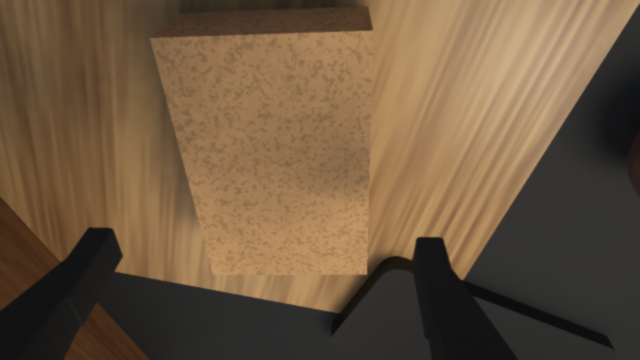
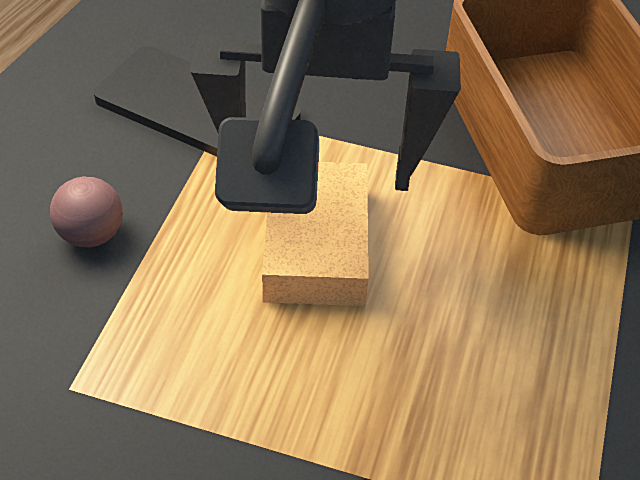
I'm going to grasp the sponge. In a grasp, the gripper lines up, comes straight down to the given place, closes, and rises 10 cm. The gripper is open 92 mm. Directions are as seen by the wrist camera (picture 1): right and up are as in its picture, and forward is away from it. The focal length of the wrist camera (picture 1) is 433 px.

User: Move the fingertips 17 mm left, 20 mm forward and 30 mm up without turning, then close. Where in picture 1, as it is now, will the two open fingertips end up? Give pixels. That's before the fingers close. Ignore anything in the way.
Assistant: [97, 152] and [353, 158]

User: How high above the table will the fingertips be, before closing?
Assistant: 22 mm

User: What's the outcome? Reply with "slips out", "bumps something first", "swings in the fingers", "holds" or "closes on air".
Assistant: bumps something first

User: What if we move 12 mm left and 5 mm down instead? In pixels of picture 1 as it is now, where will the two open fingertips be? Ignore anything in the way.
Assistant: [80, 256] and [374, 266]

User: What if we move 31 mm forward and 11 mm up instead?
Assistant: [155, 203] and [396, 209]

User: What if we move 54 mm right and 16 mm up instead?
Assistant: [291, 191] and [589, 199]

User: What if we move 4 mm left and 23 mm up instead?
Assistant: [108, 168] and [402, 175]

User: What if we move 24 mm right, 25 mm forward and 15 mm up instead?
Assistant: [213, 193] and [463, 200]

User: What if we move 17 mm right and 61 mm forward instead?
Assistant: [218, 223] and [421, 228]
